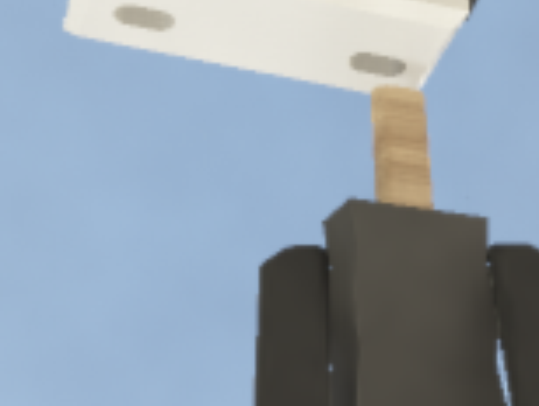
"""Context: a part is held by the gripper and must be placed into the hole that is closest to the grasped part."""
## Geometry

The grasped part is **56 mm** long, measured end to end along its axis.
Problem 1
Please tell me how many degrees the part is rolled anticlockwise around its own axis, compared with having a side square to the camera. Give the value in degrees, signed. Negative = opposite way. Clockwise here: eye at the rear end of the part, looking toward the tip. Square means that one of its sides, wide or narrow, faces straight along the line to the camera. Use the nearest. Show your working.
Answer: Across its tip, its midline runs from (372, 88) to (422, 97)
Square to the camera, that would run from (369, 94) to (425, 91)
So it's rolled about 27° clockwise
So: -27

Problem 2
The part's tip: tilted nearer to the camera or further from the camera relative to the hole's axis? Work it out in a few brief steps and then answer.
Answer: If it were straight, the part would be seen about 57° from end-on
It's seen about 66° from end-on
Its rear end leans 66 - 57 = 9° further from the camera, so its tip points nearer to the camera
So: Nearer

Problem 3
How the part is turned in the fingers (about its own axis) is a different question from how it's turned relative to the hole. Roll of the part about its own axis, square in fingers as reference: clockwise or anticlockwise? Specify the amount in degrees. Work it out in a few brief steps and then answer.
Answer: Across its tip, its midline runs from (372, 88) to (422, 97)
Square in the fingers, that would run from (369, 93) to (425, 92)
So it's rolled about 23° clockwise
So: Clockwise, 23 degrees

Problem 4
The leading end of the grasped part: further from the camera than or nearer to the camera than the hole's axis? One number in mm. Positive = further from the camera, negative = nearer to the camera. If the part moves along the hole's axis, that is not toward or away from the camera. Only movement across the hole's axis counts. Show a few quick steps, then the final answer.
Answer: Tip at (397, 92), hole at (376, 64)
Gap along the axis ≈ 3.2 mm
Pushed straight in, it lands at (396, 68)
Its miss has a component of 4.1 px further from the camera
Scale that way ≈ 5.06 px/mm
Offset = 4.1 / 5.06 = 0.8 mm
So: 0.8

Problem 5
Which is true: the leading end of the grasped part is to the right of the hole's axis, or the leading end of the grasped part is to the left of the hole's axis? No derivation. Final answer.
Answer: Right

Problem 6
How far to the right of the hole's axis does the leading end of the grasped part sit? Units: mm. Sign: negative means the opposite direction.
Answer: 2.3

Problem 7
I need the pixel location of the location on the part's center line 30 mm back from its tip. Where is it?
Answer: (416, 391)
